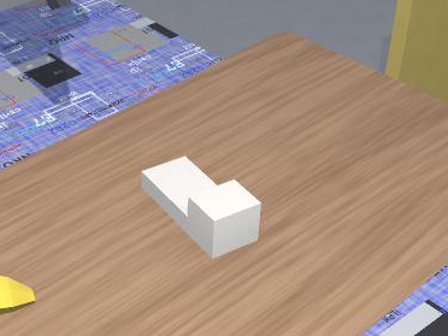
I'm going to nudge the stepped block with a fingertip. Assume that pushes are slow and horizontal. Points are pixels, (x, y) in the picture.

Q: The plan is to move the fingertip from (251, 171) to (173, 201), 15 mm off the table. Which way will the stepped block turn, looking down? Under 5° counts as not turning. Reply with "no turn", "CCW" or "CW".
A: CCW
